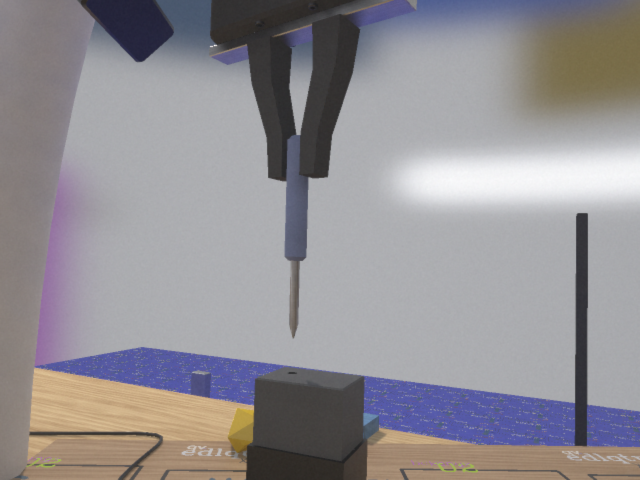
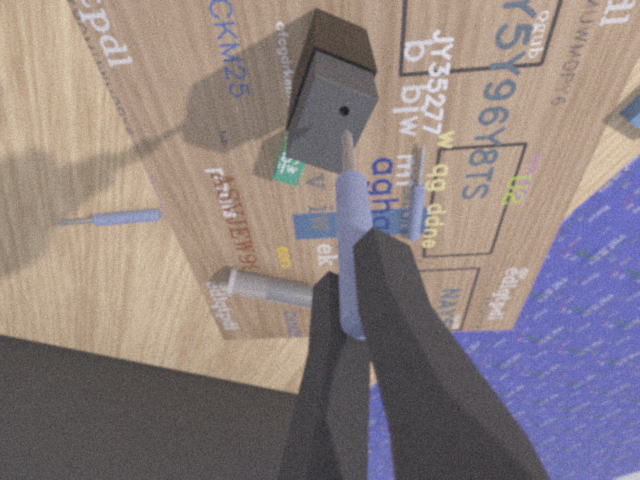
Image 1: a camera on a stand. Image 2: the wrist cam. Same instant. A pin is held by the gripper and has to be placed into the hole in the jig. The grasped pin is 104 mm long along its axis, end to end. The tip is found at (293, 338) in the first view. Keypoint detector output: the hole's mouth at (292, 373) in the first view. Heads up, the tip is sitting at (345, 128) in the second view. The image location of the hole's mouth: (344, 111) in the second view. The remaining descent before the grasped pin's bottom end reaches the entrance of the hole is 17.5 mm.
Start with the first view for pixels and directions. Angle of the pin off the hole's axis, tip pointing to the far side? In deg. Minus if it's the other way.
-0.3
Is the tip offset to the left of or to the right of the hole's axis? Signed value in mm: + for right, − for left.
-0.1
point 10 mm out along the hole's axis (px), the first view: (293, 353)
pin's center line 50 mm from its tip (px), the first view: (295, 240)
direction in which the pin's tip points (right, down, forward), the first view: [-0.02, 1.00, -0.05]
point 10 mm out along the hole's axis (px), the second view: (344, 121)
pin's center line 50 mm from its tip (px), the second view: (352, 197)
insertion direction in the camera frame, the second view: [0.01, -0.69, 0.72]
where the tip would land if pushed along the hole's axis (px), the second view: (344, 110)
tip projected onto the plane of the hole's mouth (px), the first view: (292, 373)
